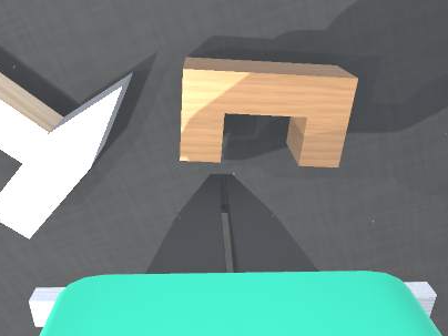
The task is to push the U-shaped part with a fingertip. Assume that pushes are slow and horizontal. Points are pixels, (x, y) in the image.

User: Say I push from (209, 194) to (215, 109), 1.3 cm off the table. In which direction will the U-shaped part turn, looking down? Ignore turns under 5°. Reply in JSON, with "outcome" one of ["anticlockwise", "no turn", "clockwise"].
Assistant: {"outcome": "clockwise"}

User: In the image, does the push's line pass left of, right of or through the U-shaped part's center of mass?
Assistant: Left of it

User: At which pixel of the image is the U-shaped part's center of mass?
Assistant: (261, 104)

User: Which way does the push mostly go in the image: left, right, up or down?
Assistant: up
